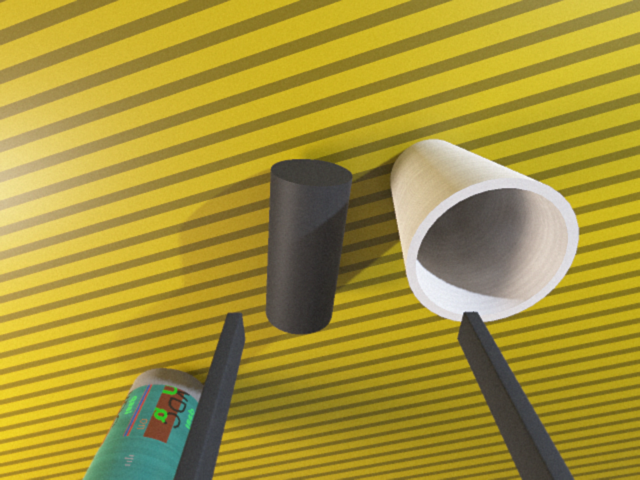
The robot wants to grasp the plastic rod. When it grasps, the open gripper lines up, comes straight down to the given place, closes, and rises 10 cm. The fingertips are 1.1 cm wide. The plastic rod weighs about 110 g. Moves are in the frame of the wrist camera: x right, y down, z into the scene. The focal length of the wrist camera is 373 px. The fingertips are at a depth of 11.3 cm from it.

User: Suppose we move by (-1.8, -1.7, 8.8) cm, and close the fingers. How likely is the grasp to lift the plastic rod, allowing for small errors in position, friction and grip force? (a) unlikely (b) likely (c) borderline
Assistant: c
